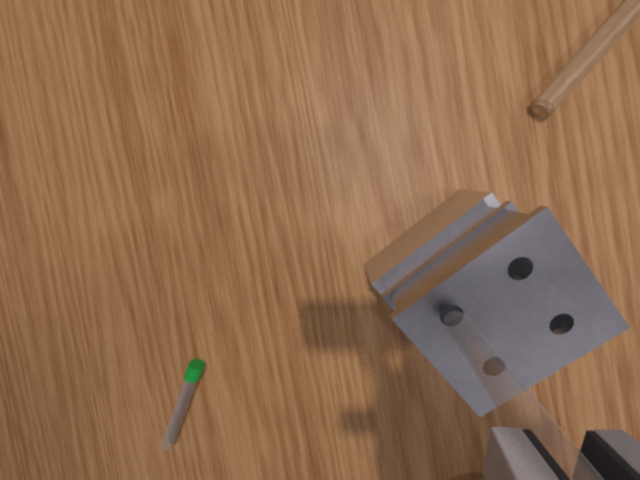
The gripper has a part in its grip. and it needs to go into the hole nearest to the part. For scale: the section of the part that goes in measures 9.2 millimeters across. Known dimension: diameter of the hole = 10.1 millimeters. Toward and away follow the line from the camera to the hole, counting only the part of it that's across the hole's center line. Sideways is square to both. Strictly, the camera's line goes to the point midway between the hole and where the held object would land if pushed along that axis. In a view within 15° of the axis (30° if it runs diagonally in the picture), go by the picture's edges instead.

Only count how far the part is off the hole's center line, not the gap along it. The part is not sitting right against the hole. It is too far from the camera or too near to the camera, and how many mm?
Too near to the camera, by 1.0 mm.
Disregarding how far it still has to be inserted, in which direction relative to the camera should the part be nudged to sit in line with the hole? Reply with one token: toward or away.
away
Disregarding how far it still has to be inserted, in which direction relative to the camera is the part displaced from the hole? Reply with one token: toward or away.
toward
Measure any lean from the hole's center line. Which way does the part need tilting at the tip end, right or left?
Left
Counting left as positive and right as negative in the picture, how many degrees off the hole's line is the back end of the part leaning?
3.2°
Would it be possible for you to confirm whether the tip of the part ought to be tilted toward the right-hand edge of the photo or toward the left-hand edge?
It ought to be tilted toward the left-hand edge.
